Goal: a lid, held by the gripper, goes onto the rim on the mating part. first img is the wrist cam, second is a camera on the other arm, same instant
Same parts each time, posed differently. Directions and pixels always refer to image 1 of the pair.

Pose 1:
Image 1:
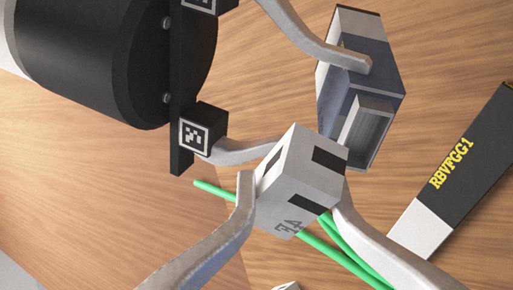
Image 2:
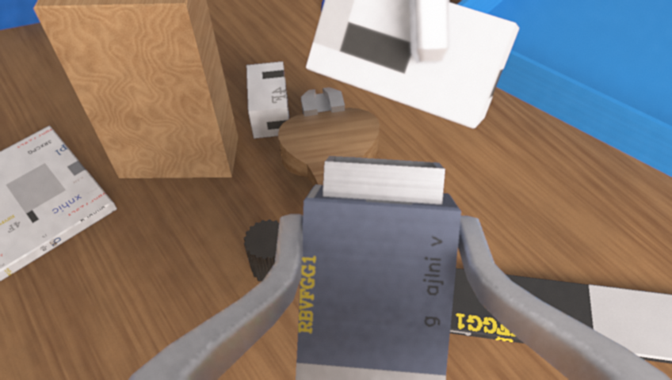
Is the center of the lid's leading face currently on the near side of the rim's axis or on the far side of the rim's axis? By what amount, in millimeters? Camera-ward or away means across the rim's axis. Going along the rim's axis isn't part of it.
7.0 mm to the near side
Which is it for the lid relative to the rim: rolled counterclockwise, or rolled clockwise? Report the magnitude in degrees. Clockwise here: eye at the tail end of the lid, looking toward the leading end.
14 deg clockwise
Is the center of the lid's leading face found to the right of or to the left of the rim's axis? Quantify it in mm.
22.2 mm left
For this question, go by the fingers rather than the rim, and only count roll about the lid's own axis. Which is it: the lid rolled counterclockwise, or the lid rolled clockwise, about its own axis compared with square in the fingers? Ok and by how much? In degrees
21 deg clockwise
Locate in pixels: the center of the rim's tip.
(362,141)
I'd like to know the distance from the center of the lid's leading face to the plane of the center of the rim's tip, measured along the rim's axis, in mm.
16.2

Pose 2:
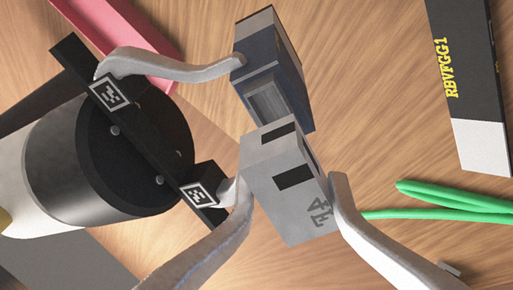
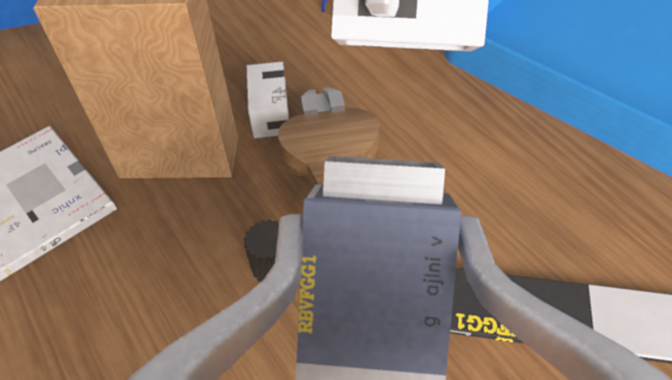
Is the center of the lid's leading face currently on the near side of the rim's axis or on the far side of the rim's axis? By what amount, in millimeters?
2.1 mm to the far side
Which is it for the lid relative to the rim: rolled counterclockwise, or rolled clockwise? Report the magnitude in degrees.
1 deg clockwise
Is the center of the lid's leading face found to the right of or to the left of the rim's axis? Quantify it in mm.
3.3 mm right
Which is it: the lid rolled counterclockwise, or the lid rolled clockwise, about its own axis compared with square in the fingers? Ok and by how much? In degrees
29 deg counterclockwise
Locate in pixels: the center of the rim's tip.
(274,117)
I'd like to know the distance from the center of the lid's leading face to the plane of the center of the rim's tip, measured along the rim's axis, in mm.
27.6

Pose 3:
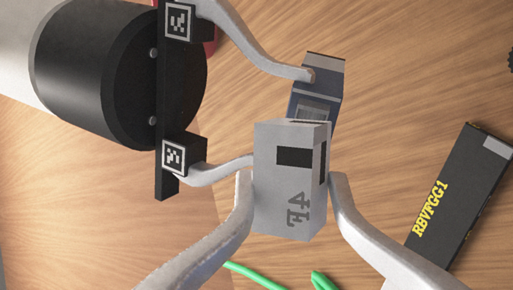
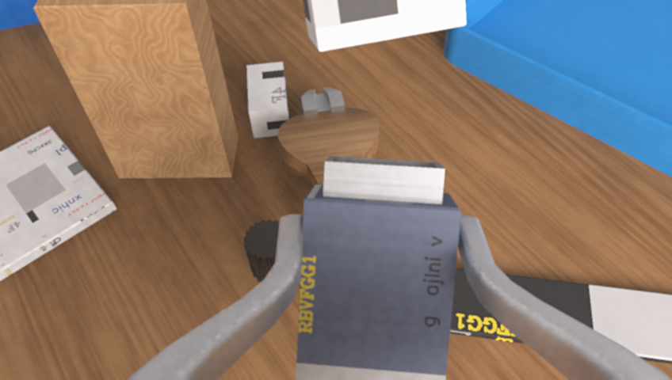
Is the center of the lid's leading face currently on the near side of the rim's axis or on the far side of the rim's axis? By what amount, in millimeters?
2.2 mm to the near side
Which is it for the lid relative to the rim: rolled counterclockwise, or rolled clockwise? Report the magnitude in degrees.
13 deg counterclockwise
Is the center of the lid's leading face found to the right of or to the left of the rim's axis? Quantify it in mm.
1.3 mm right
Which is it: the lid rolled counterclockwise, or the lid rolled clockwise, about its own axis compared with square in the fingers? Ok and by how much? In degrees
0 deg
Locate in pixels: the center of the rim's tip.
(305,140)
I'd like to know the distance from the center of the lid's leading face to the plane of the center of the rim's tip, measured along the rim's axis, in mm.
30.3
